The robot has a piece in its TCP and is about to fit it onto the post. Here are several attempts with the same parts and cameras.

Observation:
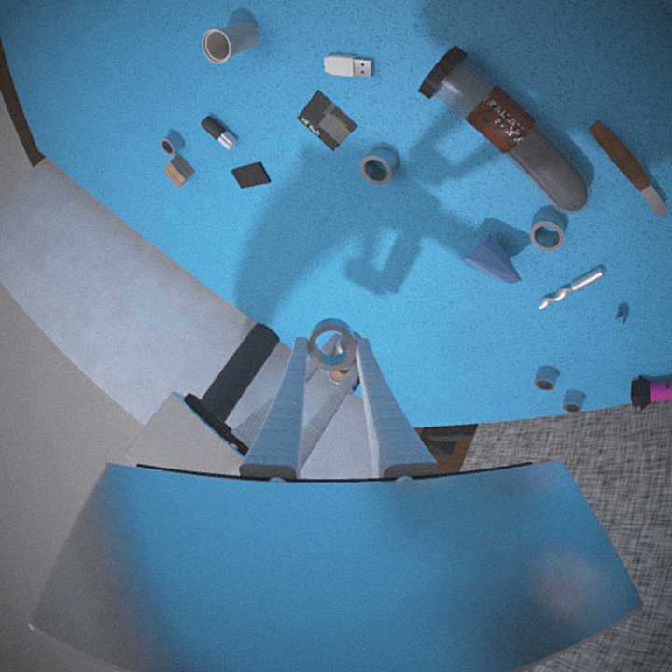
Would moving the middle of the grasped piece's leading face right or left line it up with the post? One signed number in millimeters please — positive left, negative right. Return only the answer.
-11

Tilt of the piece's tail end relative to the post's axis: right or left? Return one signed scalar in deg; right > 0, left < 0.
-2
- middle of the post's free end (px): [350, 343]

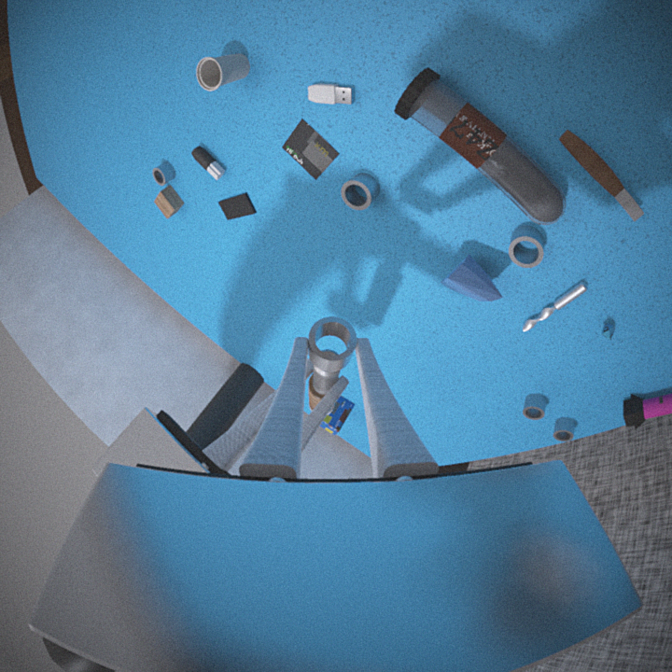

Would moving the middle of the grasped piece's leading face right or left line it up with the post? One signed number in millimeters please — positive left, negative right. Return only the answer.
0

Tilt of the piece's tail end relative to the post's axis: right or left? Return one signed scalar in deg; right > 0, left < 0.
1
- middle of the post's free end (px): [327, 361]
